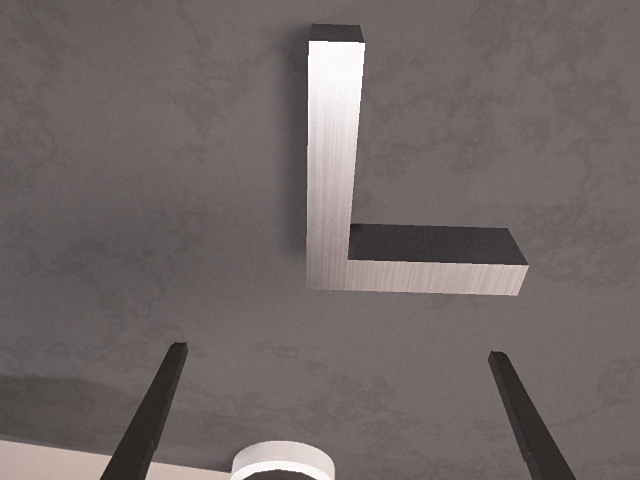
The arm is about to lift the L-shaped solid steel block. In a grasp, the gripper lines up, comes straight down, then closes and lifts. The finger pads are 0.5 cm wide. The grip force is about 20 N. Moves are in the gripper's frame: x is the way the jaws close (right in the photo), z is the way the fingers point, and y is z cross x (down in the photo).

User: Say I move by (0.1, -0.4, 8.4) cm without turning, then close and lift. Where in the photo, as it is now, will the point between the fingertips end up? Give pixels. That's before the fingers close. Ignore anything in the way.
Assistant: (337, 206)

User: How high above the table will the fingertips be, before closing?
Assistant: 1.7 cm

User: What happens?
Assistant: It's held firmly, and lifts cleanly.
